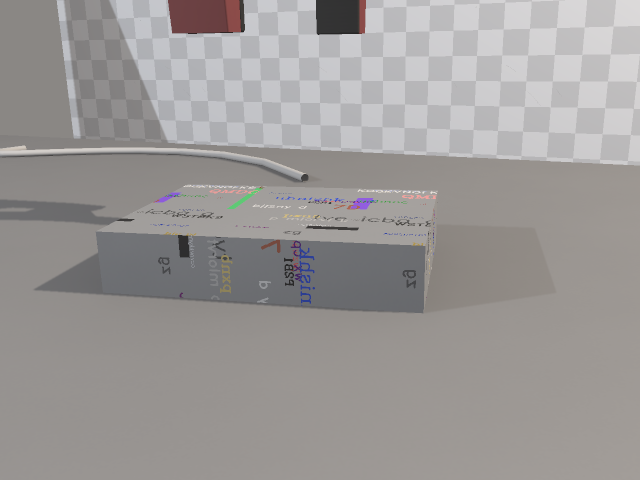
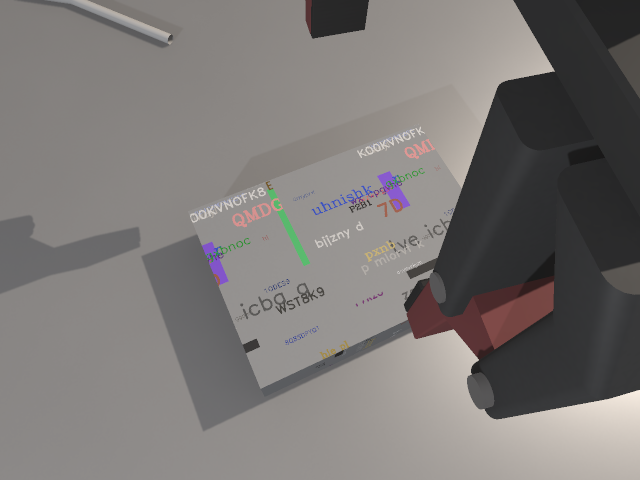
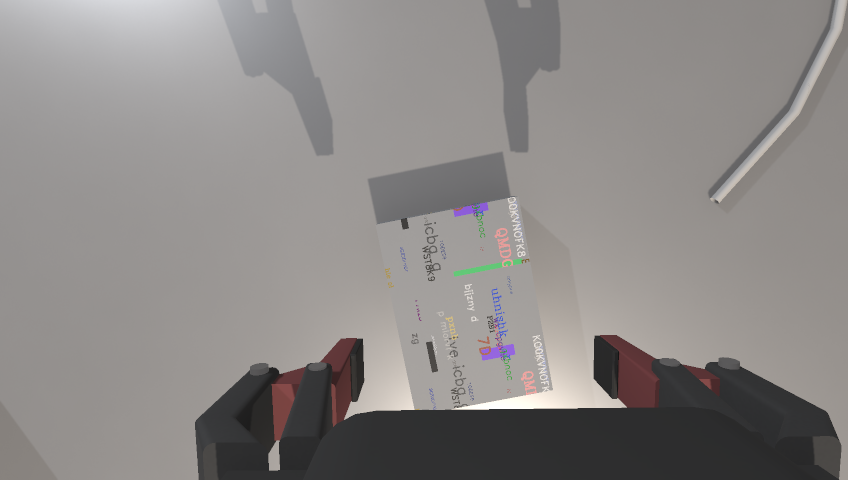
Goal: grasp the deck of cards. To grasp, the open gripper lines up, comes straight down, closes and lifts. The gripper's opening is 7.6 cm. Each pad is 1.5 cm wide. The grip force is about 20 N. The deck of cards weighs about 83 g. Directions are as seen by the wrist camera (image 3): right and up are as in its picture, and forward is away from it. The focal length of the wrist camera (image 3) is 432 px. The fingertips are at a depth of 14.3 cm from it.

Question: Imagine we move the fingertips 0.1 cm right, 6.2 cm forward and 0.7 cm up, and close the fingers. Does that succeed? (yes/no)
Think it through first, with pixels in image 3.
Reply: Open fingertips: (383, 309) and (544, 307)
Their height above the table: 0.7 cm
Way in: clear.
The fingers overlap it by 1.1 cm from their tips.
Width at the pads: 6.6 cm
Once gripped, the pads press on it about 10° from head-on.
Weight: about 83 g
Center of mass: (464, 303), 0.3 cm horizontally from the middle of where it's gripped
The pads can hold that.
Answer: yes
